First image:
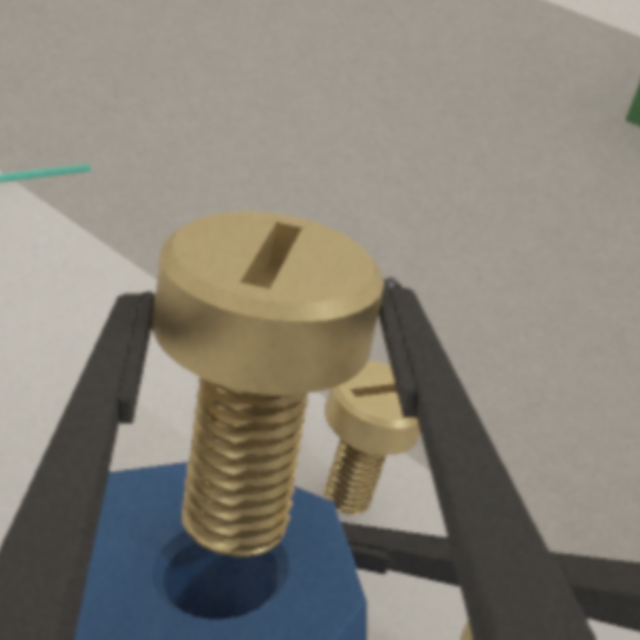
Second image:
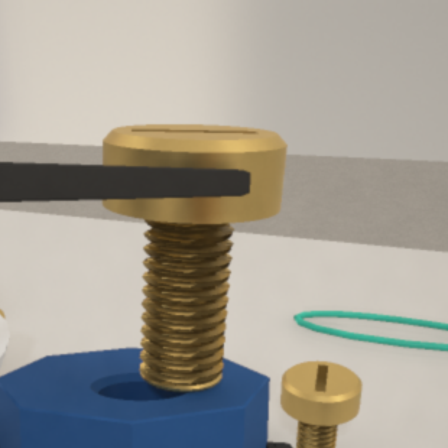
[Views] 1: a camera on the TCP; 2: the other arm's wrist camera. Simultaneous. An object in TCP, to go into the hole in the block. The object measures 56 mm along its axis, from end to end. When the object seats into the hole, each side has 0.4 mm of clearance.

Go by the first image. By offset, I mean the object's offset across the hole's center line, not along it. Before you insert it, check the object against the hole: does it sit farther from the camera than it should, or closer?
Farther
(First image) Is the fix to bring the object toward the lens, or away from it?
Toward the lens, 8.8 mm.
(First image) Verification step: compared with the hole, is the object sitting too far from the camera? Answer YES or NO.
YES
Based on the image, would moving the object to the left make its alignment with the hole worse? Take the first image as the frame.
No
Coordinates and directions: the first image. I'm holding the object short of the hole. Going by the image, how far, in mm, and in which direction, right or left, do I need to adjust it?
2.9 mm, left
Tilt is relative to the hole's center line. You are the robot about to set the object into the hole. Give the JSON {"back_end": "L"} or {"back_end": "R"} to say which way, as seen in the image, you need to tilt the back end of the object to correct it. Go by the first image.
{"back_end": "L"}
